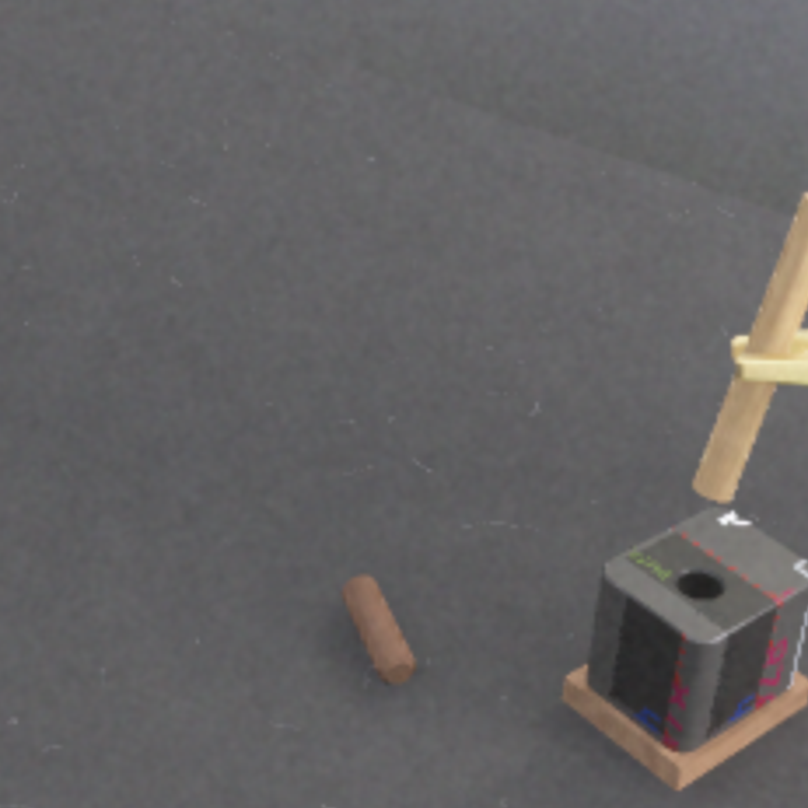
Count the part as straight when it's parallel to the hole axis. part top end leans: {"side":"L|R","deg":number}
{"side":"R","deg":10.0}
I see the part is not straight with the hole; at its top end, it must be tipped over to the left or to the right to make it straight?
It must be tipped to the left.
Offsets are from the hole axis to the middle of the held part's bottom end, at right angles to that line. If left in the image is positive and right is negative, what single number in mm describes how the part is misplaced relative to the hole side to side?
+1.5 mm
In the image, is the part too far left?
Yes
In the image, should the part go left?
No
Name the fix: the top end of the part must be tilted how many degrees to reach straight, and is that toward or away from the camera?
15.8 degrees toward the camera
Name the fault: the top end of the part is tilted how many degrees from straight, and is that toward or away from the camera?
15.8 degrees away from the camera
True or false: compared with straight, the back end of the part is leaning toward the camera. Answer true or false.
false
